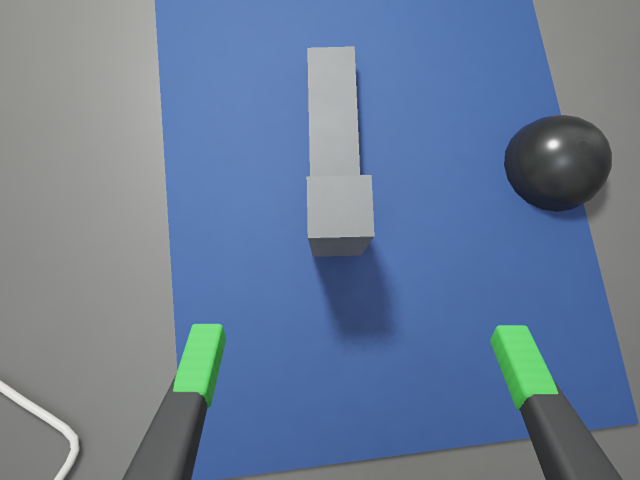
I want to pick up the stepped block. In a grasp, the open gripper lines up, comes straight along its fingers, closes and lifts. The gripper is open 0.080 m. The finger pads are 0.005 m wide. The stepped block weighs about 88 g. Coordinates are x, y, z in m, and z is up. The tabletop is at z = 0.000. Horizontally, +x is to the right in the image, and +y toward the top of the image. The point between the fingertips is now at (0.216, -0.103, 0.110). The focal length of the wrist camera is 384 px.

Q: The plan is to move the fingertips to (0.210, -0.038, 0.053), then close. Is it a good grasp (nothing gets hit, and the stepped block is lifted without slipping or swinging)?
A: Yes

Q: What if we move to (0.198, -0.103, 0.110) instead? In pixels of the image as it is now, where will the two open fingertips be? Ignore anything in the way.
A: (164, 331) and (430, 333)

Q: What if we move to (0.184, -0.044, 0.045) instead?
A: (200, 202) and (361, 202)

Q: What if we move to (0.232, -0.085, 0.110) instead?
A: (278, 273) and (539, 273)

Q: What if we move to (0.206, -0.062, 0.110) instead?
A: (199, 200) and (451, 200)

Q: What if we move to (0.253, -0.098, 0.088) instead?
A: (344, 313) and (569, 314)

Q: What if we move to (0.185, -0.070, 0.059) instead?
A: (189, 248) and (368, 248)

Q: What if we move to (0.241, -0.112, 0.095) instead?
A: (309, 356) and (550, 358)

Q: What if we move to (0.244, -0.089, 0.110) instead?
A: (319, 286) and (584, 287)
